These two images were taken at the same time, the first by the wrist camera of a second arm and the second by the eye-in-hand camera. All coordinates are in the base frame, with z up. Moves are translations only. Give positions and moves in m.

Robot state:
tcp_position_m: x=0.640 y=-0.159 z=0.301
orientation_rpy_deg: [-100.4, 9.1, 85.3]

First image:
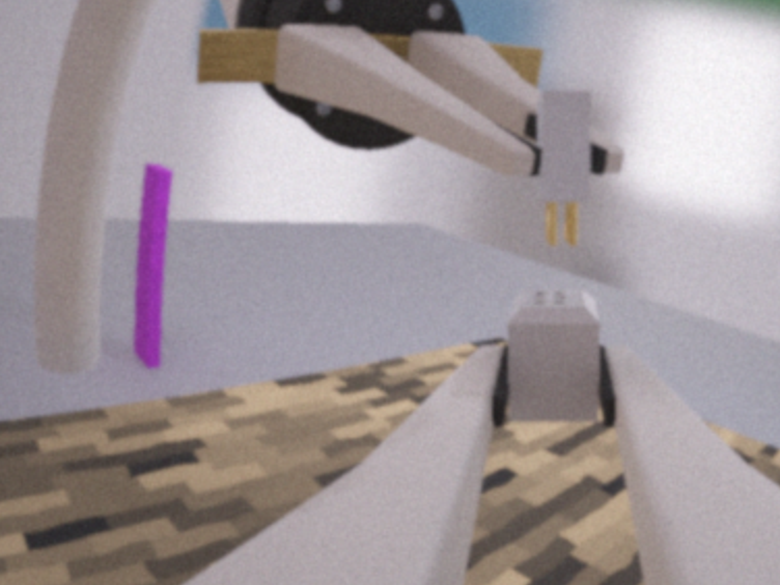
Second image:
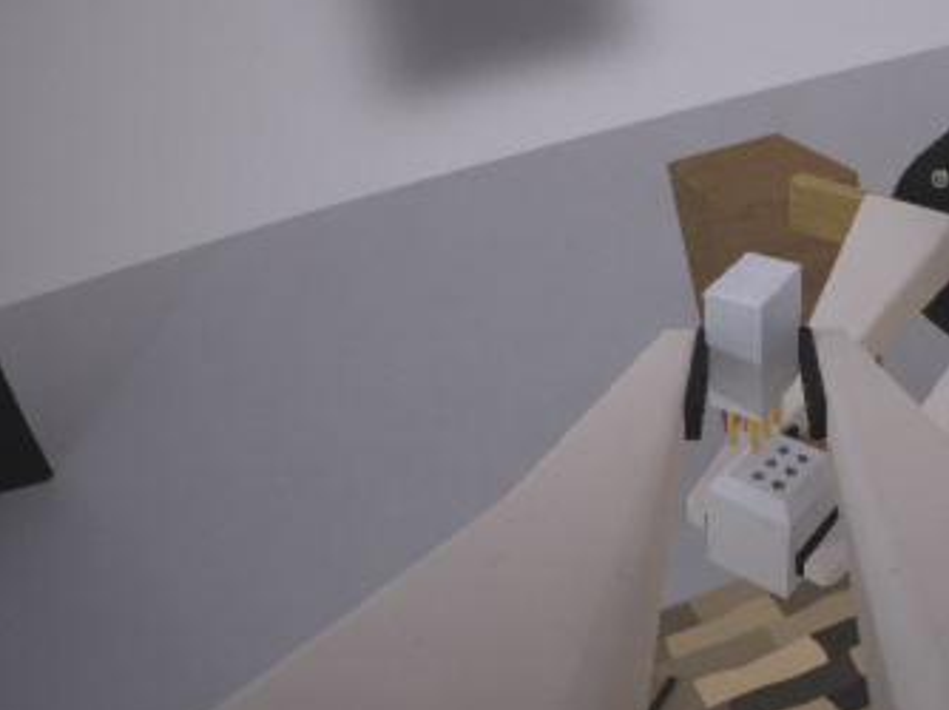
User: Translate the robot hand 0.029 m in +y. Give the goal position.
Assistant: x=0.640 y=-0.130 z=0.301
